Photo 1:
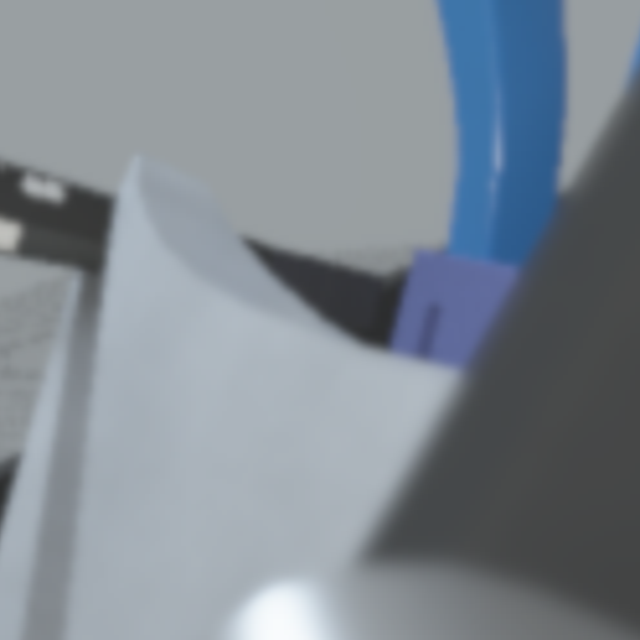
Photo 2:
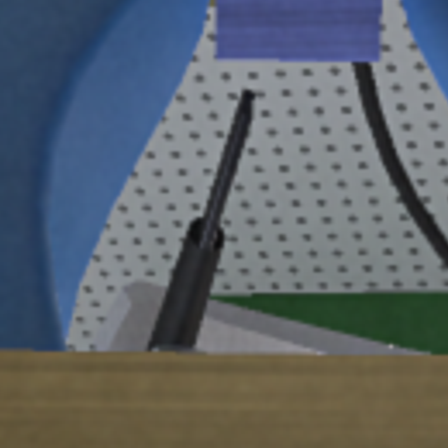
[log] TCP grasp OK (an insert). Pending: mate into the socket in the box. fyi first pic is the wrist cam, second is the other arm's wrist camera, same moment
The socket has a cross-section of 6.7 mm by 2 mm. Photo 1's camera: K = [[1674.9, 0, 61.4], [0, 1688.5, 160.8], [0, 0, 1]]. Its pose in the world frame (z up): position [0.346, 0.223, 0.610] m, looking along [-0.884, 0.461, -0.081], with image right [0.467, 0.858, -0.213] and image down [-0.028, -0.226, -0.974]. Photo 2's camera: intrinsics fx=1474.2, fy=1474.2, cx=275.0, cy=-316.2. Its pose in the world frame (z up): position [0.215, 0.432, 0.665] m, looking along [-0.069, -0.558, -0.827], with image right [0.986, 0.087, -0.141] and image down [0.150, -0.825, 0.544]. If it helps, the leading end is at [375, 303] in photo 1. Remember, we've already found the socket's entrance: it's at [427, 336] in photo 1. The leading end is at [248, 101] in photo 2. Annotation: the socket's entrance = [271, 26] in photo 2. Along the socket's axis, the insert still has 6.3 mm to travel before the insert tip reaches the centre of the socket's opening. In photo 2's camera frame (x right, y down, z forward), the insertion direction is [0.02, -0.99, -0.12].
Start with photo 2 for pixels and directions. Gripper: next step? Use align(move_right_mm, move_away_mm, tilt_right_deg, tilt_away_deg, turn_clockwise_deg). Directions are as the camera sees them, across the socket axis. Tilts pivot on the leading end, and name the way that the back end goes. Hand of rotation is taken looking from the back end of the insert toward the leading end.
align(1.9, 1.9, 16, -1, 1)

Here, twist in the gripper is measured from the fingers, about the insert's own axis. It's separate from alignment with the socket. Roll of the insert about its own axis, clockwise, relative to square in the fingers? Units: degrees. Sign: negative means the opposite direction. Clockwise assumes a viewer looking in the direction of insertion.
-21

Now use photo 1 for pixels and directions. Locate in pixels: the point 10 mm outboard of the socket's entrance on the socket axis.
[359, 318]

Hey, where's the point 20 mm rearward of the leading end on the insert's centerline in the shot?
[201, 258]

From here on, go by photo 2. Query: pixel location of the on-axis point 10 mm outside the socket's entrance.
[268, 132]

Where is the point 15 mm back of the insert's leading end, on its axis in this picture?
[201, 251]

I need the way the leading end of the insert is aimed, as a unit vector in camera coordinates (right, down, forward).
[0.29, -0.95, -0.12]

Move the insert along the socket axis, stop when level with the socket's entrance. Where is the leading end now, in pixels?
[249, 33]

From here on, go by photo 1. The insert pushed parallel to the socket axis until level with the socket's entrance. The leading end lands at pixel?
[418, 315]

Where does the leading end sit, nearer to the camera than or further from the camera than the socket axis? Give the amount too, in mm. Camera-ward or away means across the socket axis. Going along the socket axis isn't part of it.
2 mm further

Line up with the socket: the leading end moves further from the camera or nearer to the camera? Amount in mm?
2 mm nearer
